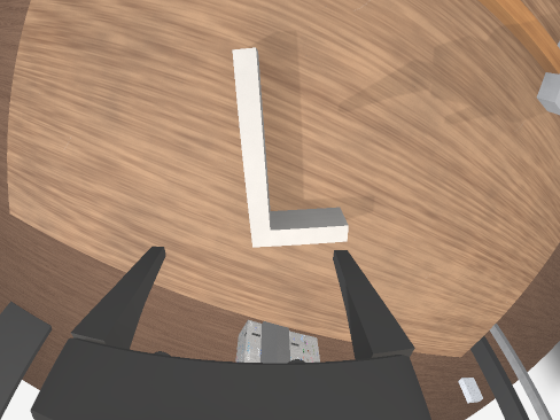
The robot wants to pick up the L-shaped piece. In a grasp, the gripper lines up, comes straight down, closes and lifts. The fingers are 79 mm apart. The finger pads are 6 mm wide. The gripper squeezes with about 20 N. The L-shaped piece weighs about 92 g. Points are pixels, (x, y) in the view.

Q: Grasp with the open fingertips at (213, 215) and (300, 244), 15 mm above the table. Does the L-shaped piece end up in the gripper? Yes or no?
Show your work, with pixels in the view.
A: Way in: clear.
The fingers overlap it by 18 mm from their tips.
They only catch its edge, so the first finger pushes it aside.
Answer: No
